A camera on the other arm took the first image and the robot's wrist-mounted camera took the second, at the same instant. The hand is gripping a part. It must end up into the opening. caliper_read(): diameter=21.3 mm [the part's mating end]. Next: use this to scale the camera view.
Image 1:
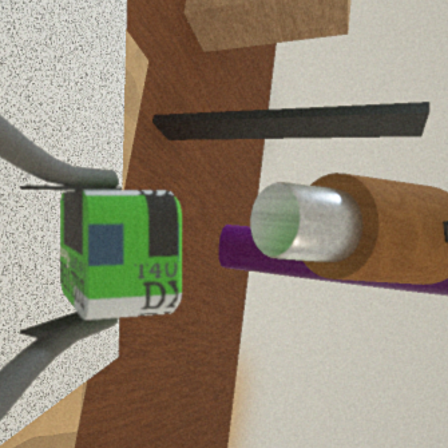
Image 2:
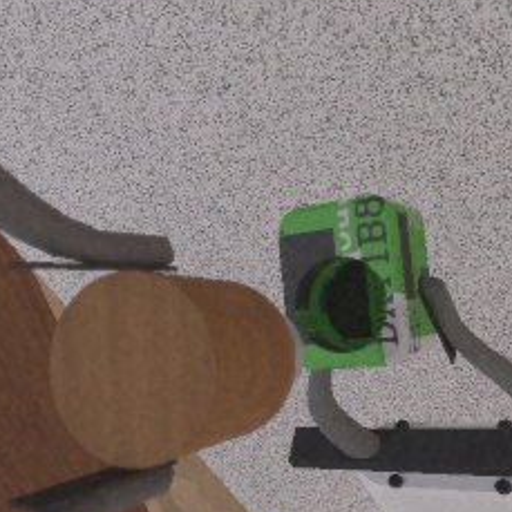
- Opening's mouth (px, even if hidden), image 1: (159, 247)
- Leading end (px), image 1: (273, 219)
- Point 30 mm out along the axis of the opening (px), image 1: (253, 244)
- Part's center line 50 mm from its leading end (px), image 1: (408, 233)
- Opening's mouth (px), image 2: (339, 304)
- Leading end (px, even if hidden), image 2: (259, 354)
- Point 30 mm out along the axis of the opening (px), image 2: (286, 308)
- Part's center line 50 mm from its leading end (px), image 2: (140, 367)
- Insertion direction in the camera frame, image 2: [0.59, -0.01, 0.81]
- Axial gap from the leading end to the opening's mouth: 30 mm
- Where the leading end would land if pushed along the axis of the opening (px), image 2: (314, 344)
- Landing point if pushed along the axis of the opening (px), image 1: (173, 220)

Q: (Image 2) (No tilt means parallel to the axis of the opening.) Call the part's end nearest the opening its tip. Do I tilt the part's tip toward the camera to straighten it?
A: Yes.

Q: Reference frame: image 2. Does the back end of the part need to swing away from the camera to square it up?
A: Yes

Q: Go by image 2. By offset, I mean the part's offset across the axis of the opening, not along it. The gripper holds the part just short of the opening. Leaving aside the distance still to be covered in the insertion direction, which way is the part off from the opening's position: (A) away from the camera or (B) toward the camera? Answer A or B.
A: A

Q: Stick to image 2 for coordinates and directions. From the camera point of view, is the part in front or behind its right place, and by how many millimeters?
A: Behind, 8 mm

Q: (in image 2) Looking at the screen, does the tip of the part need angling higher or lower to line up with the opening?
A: Higher

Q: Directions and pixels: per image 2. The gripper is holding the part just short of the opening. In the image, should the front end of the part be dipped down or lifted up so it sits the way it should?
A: up

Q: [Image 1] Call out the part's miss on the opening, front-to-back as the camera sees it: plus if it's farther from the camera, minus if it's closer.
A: -10 mm

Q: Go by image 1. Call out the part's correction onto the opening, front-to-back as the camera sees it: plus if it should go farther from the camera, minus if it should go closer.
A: +10 mm
